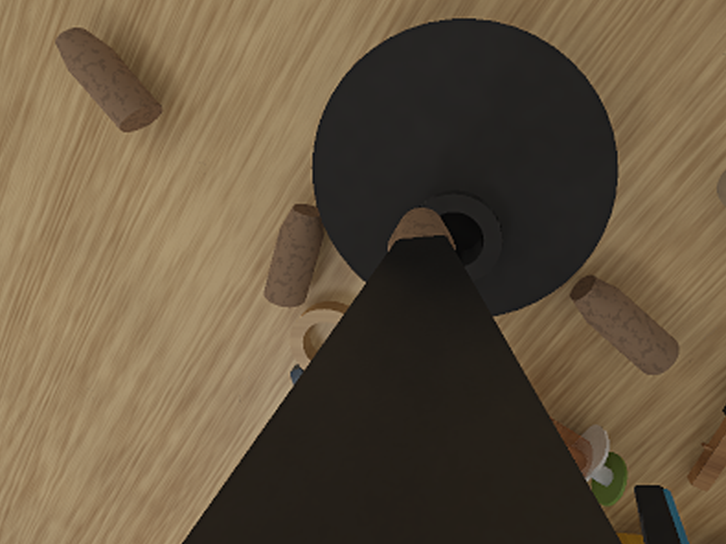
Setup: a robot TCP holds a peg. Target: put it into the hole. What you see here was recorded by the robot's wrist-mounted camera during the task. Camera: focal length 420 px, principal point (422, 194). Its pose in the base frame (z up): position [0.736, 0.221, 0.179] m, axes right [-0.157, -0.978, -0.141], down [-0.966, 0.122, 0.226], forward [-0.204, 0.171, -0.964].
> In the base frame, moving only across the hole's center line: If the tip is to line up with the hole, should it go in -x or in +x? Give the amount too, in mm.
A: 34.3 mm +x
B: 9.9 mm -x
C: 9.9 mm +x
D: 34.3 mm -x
B
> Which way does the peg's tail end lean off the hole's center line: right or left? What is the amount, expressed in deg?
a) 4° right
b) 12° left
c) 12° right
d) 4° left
c
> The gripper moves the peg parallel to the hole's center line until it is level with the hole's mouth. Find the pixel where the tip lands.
(426, 215)
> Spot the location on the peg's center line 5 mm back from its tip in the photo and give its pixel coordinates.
(421, 235)
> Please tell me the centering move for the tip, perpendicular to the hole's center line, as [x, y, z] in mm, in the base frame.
[-9.9, -8.1, 0.0]
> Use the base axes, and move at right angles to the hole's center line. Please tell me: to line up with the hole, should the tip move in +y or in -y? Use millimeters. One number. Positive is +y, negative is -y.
-8.1
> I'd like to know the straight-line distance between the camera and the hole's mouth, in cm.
14.6 cm
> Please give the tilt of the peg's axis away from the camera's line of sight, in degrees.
35°
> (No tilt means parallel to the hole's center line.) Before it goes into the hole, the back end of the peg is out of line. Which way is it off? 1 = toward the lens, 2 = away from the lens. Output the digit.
2
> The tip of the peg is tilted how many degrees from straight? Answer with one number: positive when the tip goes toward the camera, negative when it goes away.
+14°
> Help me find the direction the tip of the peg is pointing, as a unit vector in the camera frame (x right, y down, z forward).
[0.00, -0.50, 0.86]
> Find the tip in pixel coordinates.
(421, 225)
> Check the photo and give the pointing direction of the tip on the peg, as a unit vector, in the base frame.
[0.31, 0.08, -0.95]
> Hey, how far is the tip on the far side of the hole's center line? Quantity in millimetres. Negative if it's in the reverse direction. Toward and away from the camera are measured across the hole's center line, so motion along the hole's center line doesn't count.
-5.4
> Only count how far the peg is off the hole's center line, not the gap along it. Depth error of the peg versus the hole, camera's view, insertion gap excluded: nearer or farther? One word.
nearer
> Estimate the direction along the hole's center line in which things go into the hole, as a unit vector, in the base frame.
[0.00, 0.00, -1.00]
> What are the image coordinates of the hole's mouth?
(454, 240)
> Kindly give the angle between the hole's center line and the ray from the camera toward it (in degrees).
20°
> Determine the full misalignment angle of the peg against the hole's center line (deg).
19°
